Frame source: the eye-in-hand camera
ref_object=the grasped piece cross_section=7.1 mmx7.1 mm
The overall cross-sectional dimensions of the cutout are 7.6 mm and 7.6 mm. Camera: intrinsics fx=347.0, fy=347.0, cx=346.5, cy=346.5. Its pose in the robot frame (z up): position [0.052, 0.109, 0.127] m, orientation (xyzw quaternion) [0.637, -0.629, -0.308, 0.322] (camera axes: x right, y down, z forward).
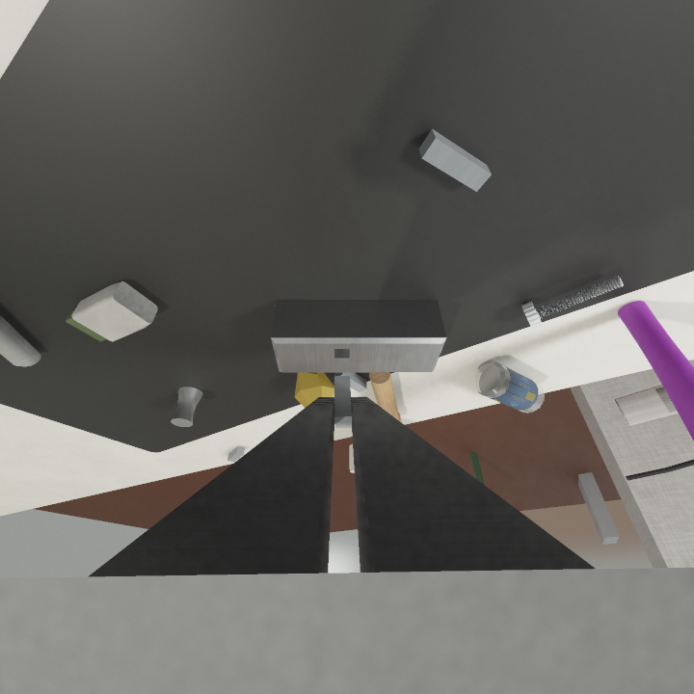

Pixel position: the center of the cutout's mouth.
(341, 353)
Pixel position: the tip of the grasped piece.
(342, 381)
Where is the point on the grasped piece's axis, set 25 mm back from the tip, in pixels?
(343, 422)
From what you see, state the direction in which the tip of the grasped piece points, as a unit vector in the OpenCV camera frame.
[-0.02, -0.60, 0.80]
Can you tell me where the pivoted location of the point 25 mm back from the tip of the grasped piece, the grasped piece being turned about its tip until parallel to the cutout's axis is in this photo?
(342, 431)
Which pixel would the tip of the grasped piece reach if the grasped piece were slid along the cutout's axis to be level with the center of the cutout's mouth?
(342, 357)
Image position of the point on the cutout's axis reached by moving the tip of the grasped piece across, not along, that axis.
(342, 377)
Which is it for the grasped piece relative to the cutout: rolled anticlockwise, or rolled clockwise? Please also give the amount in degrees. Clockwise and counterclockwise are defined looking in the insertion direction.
Hard to tell from this view: probably between 6 degrees clockwise and 22 degrees anticlockwise. A closer look or another angle would help.
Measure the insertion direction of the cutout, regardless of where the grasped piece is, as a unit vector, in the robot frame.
[0.00, 0.00, -1.00]
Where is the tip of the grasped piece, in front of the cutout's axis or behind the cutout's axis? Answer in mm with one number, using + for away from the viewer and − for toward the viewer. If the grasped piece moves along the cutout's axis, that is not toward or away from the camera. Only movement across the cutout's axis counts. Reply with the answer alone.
3.5
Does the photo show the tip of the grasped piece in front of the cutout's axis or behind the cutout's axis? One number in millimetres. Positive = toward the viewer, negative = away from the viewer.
-3.5
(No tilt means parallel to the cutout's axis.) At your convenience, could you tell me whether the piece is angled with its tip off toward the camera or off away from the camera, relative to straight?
Away
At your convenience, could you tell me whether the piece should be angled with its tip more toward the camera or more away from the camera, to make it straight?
Toward
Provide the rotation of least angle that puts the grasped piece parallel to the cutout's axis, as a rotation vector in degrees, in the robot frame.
[0, -16, 0]
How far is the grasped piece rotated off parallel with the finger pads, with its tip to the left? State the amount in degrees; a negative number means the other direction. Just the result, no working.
1
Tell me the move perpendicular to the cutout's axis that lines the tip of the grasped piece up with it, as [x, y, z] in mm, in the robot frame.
[3.5, 0.1, 0.0]
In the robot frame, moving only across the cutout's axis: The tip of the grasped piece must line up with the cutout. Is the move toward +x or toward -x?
+x
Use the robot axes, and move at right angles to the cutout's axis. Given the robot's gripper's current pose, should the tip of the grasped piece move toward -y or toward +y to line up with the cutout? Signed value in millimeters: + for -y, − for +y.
-0.1
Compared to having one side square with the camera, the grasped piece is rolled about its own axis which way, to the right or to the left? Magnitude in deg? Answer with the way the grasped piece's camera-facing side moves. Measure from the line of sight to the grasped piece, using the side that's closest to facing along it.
Can't tell exactly from this view: probably between 7 degrees left and 21 degrees right. I'd look again from closer, or from another side.
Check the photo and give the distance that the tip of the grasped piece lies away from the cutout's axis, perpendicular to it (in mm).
3.5 mm
